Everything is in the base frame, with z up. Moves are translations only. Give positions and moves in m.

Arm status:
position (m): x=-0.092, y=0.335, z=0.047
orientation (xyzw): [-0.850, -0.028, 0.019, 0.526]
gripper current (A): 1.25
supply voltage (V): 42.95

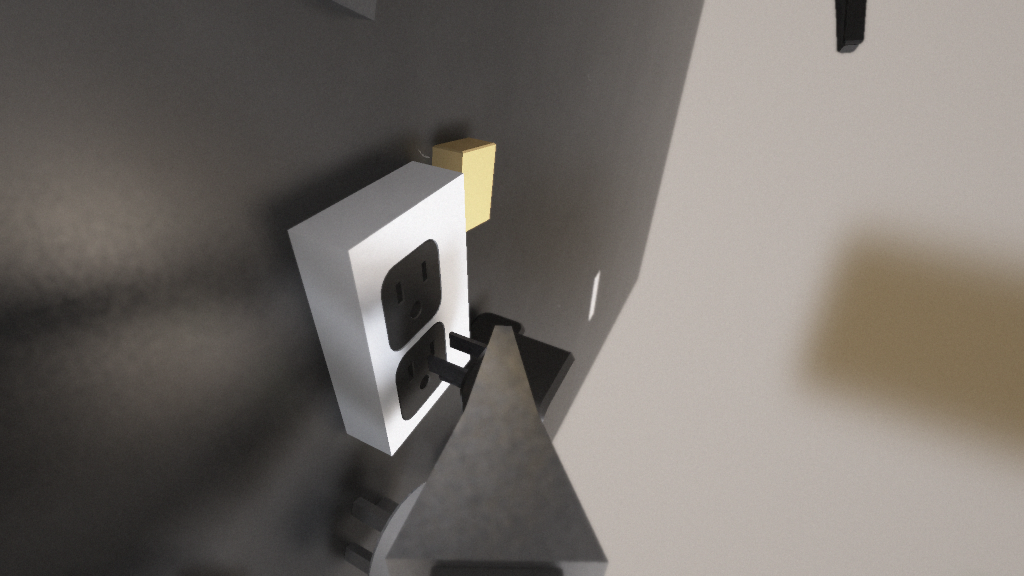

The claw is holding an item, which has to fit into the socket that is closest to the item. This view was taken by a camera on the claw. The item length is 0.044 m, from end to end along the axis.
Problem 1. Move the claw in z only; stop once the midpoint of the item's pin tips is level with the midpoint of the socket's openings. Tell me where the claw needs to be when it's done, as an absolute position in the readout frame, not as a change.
x=-0.092, y=0.335, z=0.041
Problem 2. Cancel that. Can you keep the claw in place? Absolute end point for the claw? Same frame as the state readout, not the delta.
x=-0.092, y=0.335, z=0.047
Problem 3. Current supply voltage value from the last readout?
42.95 V
